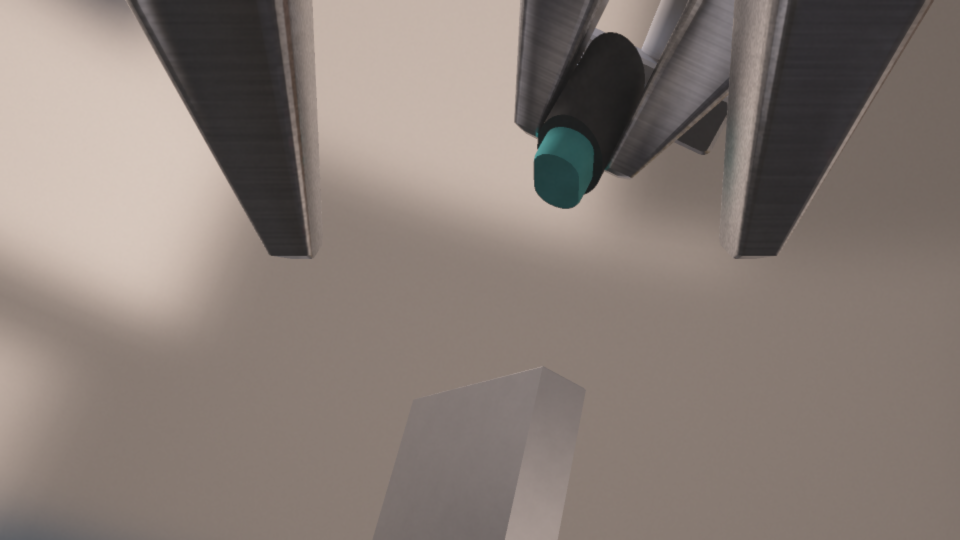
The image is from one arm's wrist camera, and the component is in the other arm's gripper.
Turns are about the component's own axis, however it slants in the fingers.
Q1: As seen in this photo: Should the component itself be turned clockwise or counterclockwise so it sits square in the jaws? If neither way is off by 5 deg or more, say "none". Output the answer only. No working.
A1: clockwise
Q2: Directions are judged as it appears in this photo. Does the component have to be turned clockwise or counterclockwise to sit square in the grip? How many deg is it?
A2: clockwise, 13 deg
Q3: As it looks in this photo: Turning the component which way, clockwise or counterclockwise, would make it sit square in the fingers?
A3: clockwise
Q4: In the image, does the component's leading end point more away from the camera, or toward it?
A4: toward
